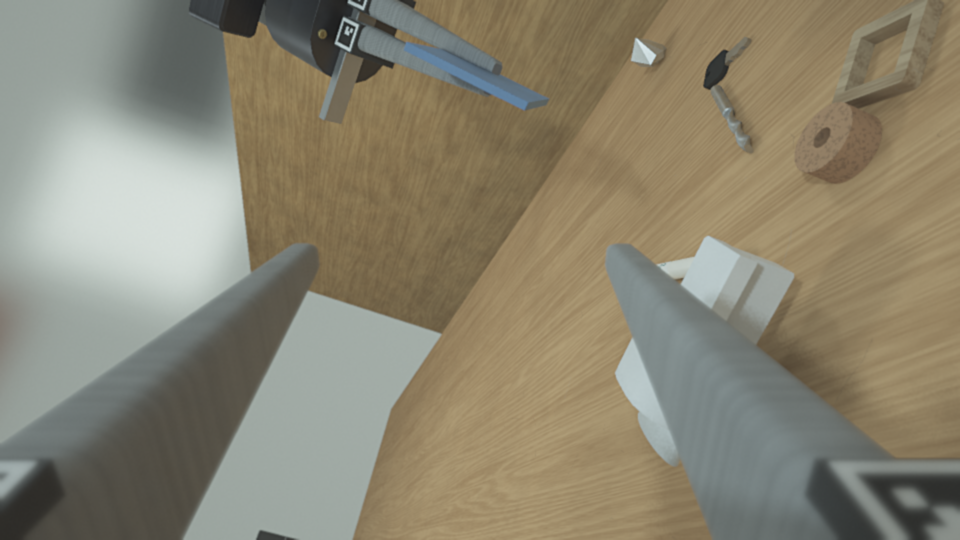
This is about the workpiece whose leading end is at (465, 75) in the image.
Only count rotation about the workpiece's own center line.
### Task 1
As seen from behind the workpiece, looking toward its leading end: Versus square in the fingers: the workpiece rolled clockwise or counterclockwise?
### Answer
Counterclockwise
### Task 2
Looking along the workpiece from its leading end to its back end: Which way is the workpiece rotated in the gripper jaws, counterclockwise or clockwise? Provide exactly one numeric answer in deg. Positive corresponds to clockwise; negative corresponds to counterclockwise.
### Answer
2
